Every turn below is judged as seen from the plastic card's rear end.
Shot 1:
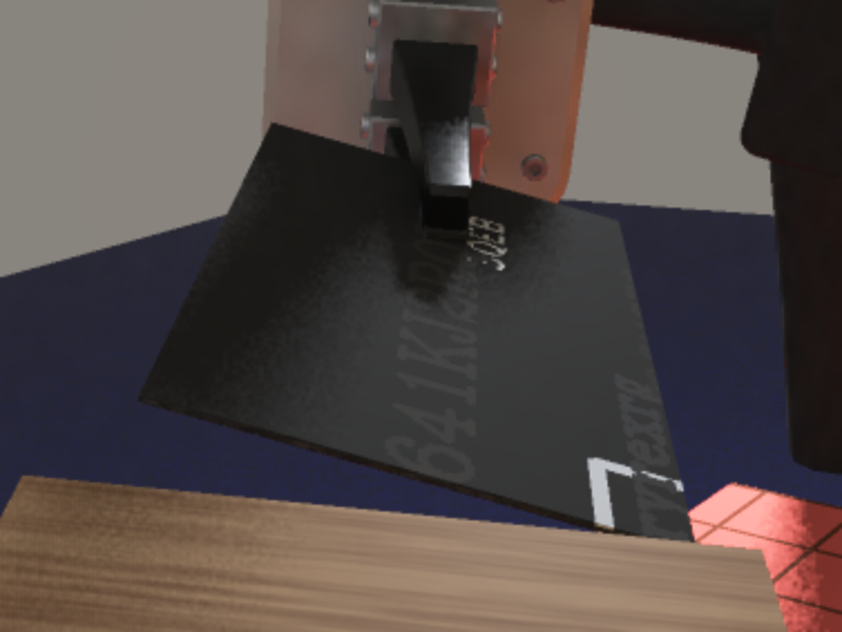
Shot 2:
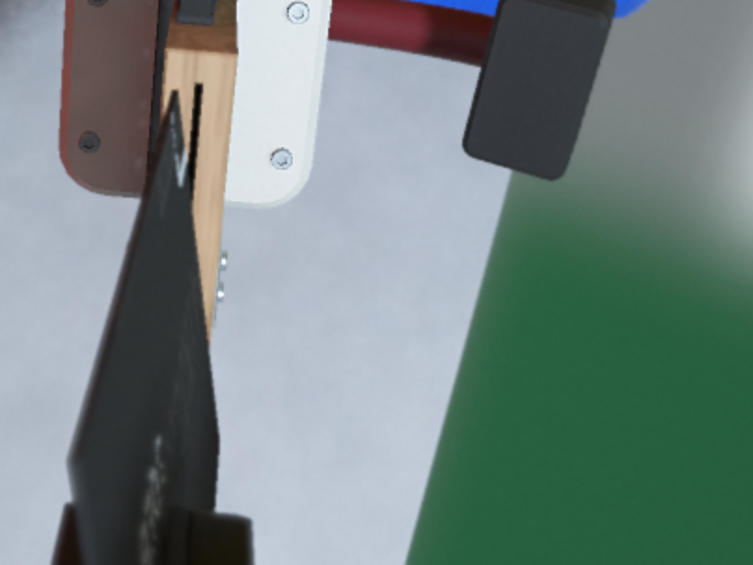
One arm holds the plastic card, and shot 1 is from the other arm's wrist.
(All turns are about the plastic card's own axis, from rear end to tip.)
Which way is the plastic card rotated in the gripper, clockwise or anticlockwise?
Anticlockwise
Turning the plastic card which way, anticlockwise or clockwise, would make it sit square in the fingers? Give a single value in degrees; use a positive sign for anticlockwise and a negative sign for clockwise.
-11
